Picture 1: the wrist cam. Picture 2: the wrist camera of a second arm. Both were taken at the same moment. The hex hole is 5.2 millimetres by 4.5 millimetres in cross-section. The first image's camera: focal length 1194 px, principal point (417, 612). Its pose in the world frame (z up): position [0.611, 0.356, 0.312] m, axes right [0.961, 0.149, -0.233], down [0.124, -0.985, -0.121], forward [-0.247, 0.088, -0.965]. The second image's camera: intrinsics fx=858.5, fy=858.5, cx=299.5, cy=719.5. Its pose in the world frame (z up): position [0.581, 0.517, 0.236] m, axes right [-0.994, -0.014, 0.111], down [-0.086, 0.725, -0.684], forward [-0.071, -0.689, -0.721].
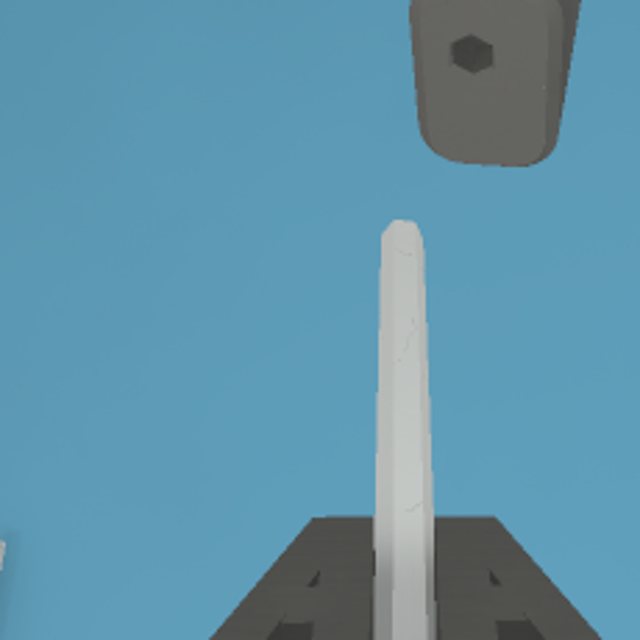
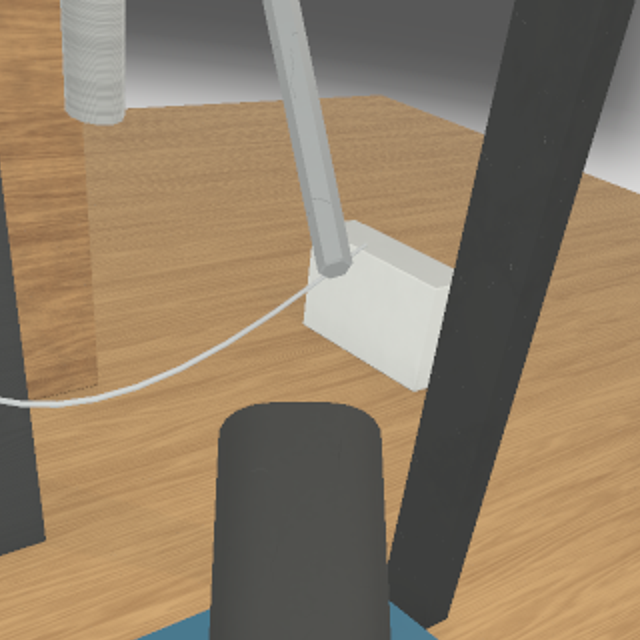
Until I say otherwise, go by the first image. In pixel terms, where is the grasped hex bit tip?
(402, 237)
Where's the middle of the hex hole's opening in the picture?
(471, 56)
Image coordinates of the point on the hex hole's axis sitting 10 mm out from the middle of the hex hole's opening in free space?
(458, 119)
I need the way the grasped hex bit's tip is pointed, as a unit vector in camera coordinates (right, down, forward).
[-0.01, -0.67, 0.74]
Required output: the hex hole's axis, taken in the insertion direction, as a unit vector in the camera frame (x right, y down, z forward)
[0.17, -0.89, 0.43]
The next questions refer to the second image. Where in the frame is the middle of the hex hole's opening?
(312, 453)
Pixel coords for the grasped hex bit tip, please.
(335, 270)
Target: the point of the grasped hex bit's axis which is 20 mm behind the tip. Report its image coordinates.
(303, 111)
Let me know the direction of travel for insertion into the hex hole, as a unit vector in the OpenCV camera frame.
[0.00, 0.92, -0.39]
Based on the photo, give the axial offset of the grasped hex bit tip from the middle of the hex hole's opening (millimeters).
27.7
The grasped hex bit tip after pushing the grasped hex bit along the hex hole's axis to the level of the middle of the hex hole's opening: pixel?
(339, 450)
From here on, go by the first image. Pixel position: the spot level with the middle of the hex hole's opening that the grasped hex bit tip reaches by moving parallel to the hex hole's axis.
(445, 51)
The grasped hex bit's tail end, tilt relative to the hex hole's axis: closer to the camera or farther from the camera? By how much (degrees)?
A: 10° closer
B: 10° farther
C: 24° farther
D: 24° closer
D
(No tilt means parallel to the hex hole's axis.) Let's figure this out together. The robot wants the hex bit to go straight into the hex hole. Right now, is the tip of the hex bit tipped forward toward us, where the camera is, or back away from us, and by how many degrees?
Back away from us, 24 degrees.
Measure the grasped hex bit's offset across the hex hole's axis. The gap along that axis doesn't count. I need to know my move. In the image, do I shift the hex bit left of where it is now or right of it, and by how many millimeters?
Right of it, 3.0 mm
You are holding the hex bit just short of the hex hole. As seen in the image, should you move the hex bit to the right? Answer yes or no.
Yes
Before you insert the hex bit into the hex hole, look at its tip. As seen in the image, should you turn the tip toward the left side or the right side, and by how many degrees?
The right side, 6 degrees
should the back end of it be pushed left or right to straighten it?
left
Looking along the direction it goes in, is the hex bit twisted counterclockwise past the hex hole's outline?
Yes.
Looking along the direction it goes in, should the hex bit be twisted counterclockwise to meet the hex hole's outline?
No.
